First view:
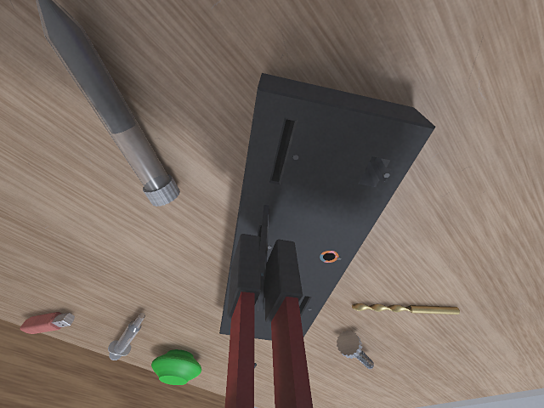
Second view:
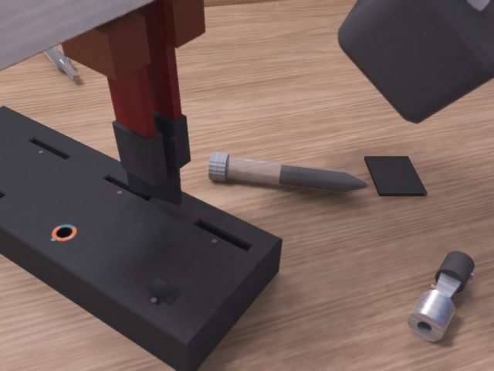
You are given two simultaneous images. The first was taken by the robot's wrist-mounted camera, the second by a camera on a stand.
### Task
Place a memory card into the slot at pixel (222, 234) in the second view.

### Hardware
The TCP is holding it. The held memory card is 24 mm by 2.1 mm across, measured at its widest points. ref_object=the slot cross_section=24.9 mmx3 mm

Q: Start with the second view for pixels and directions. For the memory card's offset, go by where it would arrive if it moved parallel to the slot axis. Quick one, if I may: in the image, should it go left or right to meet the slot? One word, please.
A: right

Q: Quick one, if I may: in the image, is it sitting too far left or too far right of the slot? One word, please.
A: left

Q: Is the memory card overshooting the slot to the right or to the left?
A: left

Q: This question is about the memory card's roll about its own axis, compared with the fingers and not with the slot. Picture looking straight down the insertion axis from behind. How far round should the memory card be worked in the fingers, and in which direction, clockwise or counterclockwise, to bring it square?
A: 14° clockwise

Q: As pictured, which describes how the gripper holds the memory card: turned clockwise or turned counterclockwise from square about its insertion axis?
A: It's held turned counterclockwise from square.

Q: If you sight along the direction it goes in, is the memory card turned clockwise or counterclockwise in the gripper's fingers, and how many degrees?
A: Counterclockwise, 14 degrees

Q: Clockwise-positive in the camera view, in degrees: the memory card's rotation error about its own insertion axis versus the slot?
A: -10°

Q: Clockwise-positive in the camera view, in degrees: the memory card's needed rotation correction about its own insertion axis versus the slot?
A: 10°

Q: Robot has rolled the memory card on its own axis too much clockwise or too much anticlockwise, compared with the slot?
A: anticlockwise

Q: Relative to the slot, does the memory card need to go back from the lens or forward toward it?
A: Forward toward the lens, 21 mm.
